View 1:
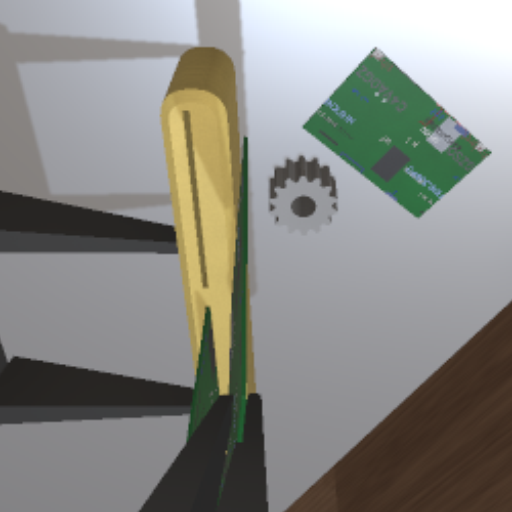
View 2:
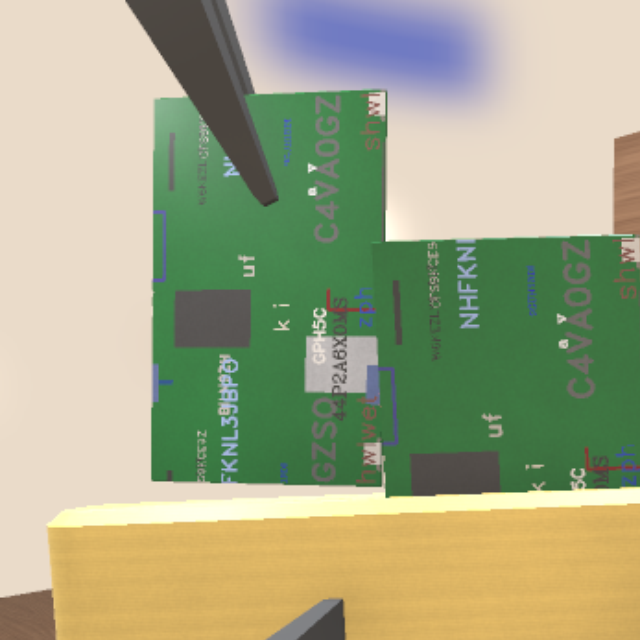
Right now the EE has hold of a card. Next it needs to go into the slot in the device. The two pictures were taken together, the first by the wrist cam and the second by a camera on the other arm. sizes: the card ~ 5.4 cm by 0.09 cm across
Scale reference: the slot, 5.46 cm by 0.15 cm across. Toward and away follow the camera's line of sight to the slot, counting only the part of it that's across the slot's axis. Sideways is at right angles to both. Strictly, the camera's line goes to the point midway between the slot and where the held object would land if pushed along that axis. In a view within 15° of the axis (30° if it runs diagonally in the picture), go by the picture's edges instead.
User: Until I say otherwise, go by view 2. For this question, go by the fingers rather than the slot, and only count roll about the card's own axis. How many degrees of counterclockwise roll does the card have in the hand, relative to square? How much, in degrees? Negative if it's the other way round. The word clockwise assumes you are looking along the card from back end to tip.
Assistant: -7.4
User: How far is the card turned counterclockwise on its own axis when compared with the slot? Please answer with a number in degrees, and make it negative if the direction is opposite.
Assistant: -7.3
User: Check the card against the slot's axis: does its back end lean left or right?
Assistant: right
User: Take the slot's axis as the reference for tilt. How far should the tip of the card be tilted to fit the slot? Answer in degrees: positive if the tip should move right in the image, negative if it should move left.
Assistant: +3.8°
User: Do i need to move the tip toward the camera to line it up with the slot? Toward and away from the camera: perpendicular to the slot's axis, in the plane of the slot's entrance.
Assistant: yes
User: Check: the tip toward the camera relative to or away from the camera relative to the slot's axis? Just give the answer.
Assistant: away
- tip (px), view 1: (238, 225)
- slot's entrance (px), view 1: (196, 207)
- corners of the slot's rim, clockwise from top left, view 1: (182, 114), (189, 114), (207, 285), (202, 286)
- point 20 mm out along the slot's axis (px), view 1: (188, 247)
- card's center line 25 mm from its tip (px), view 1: (237, 283)
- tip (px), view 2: (264, 484)
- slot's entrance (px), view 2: (215, 503)
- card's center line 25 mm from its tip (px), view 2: (266, 371)
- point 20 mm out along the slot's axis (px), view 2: (208, 405)
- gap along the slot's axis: 2.7 mm
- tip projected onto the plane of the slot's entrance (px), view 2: (265, 496)
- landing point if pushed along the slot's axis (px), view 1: (239, 220)
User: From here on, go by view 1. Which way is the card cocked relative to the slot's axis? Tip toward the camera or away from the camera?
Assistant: toward
